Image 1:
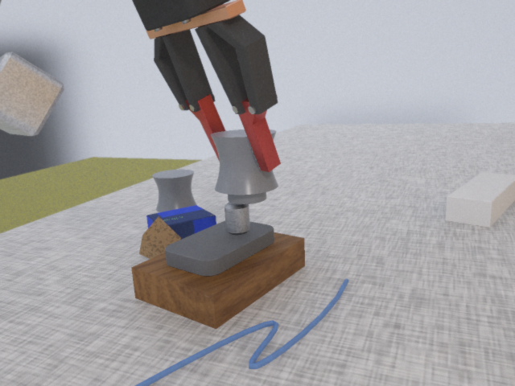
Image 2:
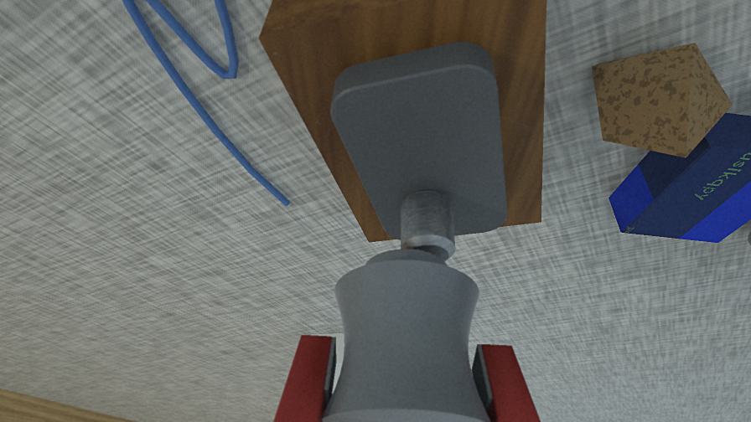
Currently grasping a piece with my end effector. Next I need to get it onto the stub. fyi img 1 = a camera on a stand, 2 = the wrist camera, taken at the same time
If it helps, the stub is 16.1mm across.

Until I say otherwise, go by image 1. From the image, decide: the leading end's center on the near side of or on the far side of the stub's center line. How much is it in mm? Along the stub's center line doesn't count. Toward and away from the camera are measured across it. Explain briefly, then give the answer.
Image 1: leading end at [247, 199], stub at [236, 202]
Image 2: leading end at [406, 270], stub at [428, 255]
Let g be the gap along the axis, d the offset away from image 1's camera, and s the offset to the right in image 1
s ≈ 7.2 mm
In image 1 it looks 2.0 mm out along the axis: 0.96 g + 0.27 d = 2.0
In image 2 it looks -6.6 mm across the axis (right is positive): 0.75 d - 0.66 s = -6.6
Solving: g = 2.8 mm, d = -2.5 mm
So: 2.5 mm to the near side

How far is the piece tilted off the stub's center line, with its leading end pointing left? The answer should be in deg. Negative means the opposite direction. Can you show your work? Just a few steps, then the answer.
Leading end at [247, 199]
30 mm back along its center line: [244, 153]
If it were straight, that would be at [244, 153]
The difference has a component of 0.1 px right
At about 1.59 px/mm, that's 0.1 / 1.59 = 0.1 mm
Its rear end leans asin(0.1 / 30) = 0° that way
So: 0
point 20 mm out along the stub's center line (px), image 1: [234, 172]
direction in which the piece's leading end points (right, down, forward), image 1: [0.05, 0.97, 0.24]
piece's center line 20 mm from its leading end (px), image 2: [405, 336]
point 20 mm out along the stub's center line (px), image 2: [430, 320]
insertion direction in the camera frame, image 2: [0.04, -0.80, 0.60]
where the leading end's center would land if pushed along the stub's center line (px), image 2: [406, 262]
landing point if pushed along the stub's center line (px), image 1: [247, 203]

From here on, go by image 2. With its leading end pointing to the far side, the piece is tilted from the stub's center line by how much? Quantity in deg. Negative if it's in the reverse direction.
0
